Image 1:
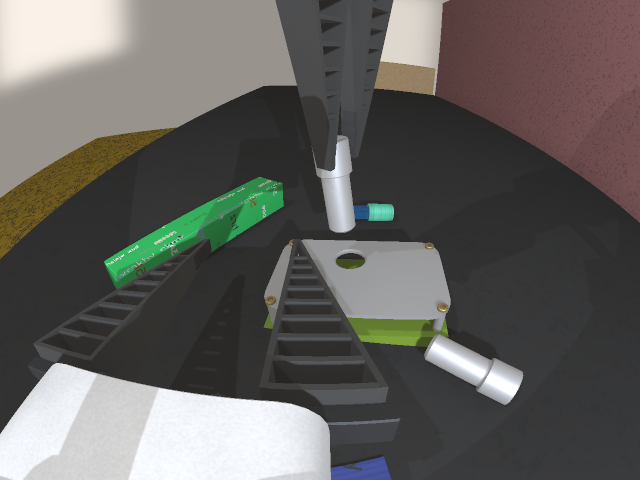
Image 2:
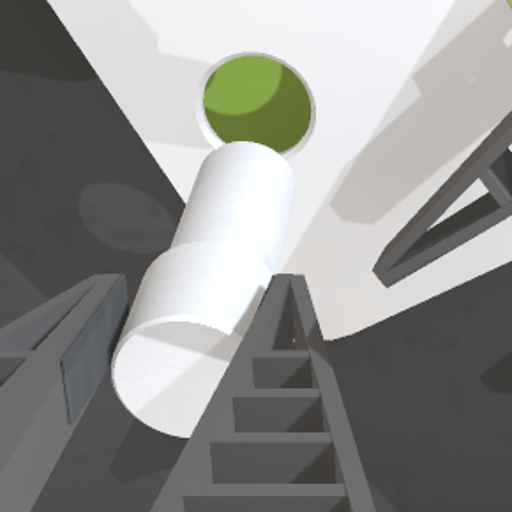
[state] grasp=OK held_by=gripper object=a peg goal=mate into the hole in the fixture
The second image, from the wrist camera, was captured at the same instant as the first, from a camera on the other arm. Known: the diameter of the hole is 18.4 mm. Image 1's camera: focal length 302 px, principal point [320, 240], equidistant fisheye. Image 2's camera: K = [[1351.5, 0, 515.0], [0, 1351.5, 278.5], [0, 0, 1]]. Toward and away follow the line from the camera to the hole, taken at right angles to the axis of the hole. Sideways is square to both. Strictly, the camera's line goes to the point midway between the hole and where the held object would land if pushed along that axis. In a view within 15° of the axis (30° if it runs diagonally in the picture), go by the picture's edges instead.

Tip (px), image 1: [342, 228]
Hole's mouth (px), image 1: [350, 258]
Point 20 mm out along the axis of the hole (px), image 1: [349, 230]
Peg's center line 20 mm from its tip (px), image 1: [338, 195]
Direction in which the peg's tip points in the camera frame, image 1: [0.16, 0.85, 0.50]
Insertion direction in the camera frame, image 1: [0.08, 0.83, 0.55]
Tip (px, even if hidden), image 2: [248, 180]
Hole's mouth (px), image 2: [255, 110]
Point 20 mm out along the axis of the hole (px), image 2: [234, 155]
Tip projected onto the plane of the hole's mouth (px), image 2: [270, 128]
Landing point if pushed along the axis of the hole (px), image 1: [343, 258]
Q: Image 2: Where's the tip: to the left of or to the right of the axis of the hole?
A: Right
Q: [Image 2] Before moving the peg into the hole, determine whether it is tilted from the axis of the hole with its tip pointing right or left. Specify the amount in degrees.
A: 3 degrees left
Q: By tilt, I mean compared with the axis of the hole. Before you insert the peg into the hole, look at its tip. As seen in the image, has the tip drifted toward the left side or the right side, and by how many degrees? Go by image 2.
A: The left side, 3 degrees
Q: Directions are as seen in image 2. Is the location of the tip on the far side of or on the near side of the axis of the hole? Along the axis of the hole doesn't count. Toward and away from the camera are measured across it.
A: Far side
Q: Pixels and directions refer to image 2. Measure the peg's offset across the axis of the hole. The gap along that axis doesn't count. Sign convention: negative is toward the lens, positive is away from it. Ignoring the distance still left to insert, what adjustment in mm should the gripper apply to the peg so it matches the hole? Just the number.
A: -2.0
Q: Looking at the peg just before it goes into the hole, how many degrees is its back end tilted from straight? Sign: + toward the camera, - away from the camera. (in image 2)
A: -5°
